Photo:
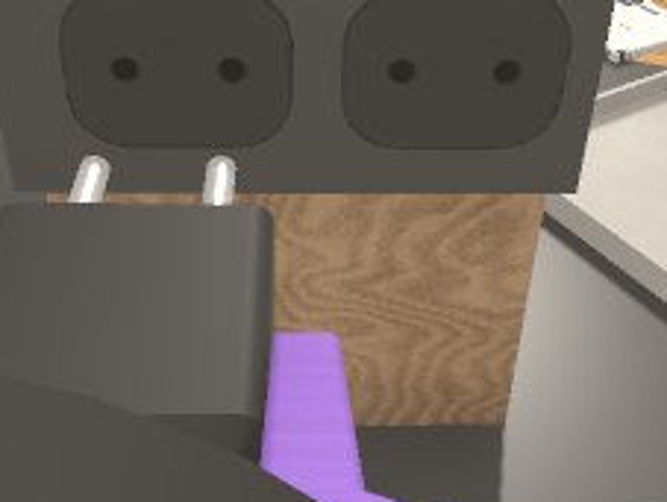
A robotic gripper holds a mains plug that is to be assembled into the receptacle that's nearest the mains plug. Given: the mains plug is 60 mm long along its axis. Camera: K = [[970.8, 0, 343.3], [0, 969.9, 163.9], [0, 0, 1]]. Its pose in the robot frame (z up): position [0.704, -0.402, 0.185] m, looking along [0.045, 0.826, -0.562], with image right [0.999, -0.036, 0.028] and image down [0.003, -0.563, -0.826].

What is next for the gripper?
It's lined up and straight, so push it straight in.
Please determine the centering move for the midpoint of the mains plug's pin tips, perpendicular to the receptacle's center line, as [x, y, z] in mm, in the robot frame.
[-0.1, 0.0, 0.1]
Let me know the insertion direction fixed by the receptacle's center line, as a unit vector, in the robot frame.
[0.00, 1.00, 0.00]
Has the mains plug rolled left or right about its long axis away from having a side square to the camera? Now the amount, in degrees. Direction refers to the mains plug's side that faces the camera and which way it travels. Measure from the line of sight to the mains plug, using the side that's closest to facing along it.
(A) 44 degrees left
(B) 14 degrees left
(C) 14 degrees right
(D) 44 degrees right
B
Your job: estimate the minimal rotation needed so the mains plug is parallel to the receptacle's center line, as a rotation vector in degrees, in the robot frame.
[0, 0, 0]
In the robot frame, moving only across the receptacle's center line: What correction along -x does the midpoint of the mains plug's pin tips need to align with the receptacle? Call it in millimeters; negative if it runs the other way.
0
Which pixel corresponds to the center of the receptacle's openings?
(178, 71)
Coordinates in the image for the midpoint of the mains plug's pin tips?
(158, 165)
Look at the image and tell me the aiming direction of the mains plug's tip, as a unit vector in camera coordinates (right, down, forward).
[-0.04, -0.56, 0.83]
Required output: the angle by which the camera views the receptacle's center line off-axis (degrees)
30 degrees
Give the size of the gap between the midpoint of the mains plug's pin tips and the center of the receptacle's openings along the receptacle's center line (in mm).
30 mm
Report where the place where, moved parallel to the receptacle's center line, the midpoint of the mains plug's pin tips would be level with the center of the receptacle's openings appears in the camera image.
(179, 71)
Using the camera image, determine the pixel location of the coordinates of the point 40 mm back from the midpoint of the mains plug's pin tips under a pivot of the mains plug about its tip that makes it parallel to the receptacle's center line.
(117, 356)
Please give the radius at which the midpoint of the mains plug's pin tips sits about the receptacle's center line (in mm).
0 mm
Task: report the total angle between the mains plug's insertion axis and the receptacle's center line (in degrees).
0 degrees
